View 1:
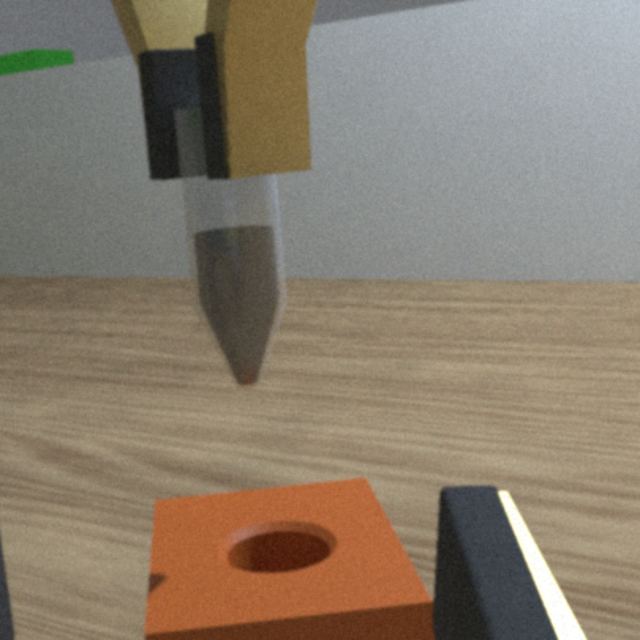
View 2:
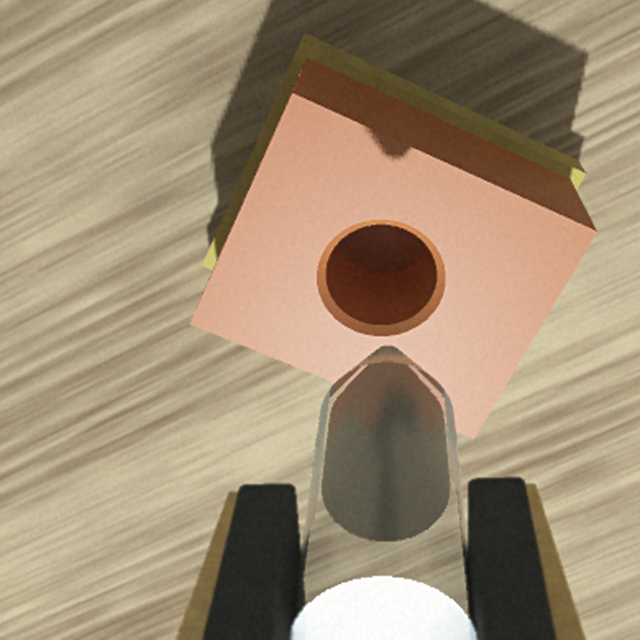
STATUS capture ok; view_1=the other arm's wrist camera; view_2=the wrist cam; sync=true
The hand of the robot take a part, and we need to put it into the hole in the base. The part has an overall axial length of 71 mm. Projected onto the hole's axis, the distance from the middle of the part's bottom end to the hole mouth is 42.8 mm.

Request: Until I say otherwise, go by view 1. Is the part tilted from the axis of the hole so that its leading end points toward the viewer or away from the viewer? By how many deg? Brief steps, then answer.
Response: If it were straight, the part would be seen about 75° from end-on
It's seen about 75° from end-on
Its tail end leans 75 - 75 = 0°
Answer: 0°
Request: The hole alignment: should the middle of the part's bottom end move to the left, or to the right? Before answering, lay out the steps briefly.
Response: Leading end at [247, 385], hole at [277, 545]
Gap along the axis ≈ 42.8 mm
Pushed straight in, it lands at [262, 546]
Its miss has a component of 15.5 px to the left
Scale that way ≈ 3.86 px/mm
Offset = 15.5 / 3.86 = 4.0 mm
Answer: right
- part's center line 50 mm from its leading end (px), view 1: [229, 191]
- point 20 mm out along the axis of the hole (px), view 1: [270, 470]
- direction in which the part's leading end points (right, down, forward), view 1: [0.09, 0.99, 0.08]
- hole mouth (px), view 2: [381, 279]
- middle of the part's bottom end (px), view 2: [388, 358]
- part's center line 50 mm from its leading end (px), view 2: [385, 534]
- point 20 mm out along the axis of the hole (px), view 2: [379, 319]
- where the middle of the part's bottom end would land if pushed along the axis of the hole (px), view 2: [389, 266]
